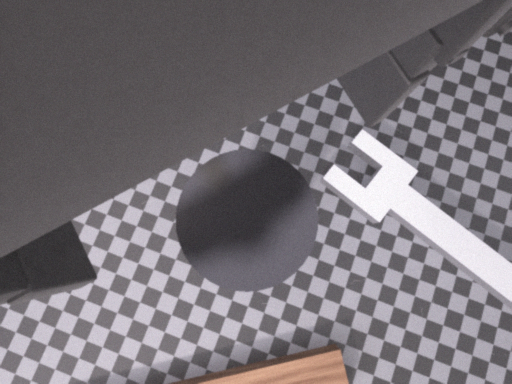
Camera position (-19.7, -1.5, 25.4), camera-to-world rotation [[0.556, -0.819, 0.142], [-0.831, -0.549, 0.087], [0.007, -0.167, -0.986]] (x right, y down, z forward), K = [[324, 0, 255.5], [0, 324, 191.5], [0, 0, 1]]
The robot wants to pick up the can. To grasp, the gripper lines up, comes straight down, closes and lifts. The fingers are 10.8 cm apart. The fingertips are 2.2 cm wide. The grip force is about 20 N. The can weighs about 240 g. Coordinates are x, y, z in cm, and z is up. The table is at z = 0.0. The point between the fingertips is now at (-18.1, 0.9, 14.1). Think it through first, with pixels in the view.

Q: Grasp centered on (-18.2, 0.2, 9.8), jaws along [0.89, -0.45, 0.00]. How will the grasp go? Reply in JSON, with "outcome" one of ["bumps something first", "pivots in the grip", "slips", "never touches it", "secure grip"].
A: Open fingertips: (141, 255) and (336, 147)
Their height above the table: 9.8 cm
Way in: clear.
The fingers overlap it by 3.6 cm from their tips.
Width at the pads: 5.3 cm
Once gripped, the pads press on it about 5° from head-on.
Weight: about 240 g
Center of mass: (249, 228), 1.2 cm horizontally from the middle of where it's gripped
The pads can hold that.
Answer: {"outcome": "secure grip"}
